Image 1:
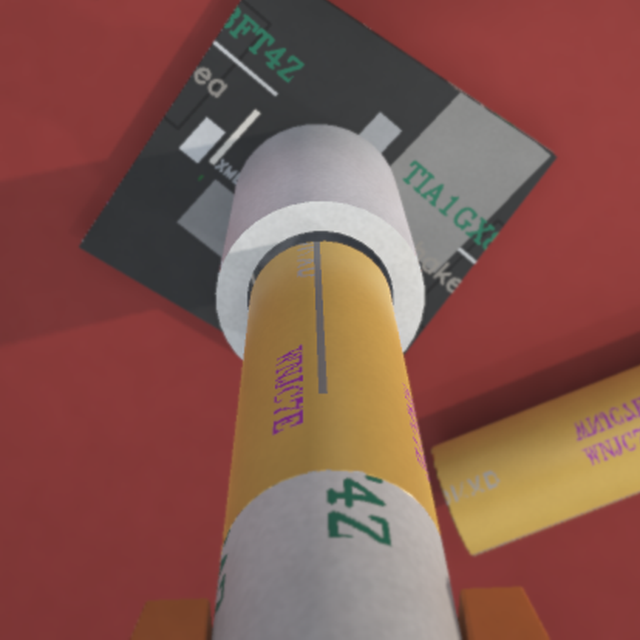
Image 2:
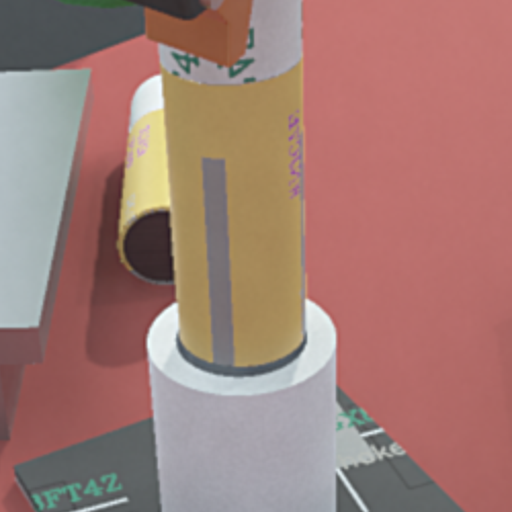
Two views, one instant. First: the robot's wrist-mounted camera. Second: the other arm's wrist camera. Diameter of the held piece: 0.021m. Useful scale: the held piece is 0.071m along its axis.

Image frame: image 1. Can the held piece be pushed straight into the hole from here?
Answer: Yes. It's lined up and straight, so guide it straight in.
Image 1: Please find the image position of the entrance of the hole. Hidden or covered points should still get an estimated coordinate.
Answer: (320, 298)
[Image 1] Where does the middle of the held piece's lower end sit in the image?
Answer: (320, 305)
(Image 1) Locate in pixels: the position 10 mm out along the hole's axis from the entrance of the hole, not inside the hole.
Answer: (322, 334)
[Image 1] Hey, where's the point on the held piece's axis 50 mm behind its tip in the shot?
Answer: (332, 570)
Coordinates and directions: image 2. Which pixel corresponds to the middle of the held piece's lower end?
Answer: (242, 330)
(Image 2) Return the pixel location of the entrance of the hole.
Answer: (241, 337)
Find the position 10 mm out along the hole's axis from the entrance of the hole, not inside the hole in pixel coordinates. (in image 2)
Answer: (239, 287)
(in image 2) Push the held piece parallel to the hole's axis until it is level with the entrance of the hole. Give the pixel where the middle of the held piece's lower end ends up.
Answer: (242, 338)
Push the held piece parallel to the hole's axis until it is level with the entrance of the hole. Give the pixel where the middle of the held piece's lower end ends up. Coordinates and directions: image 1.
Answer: (320, 300)
